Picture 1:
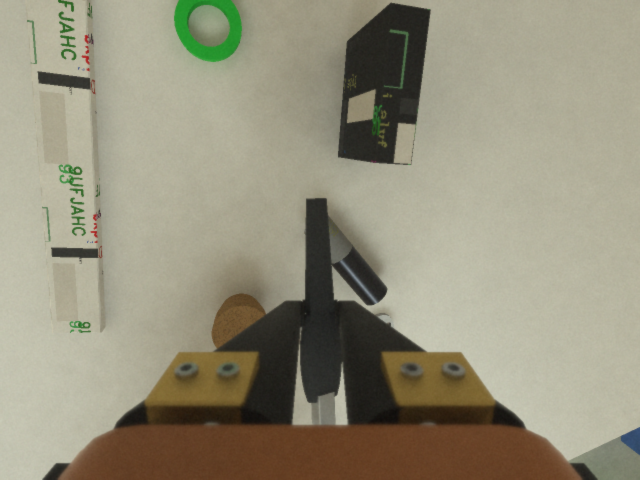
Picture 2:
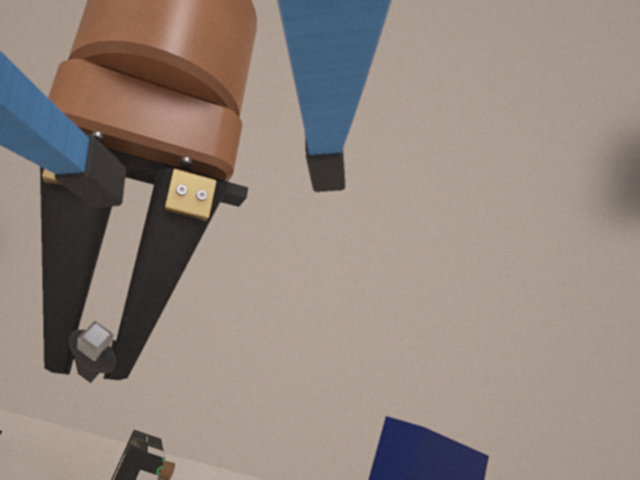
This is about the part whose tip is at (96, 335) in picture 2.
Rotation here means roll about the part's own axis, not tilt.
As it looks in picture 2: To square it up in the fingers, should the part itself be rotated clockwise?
No
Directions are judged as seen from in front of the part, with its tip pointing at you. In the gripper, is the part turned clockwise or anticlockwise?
Clockwise
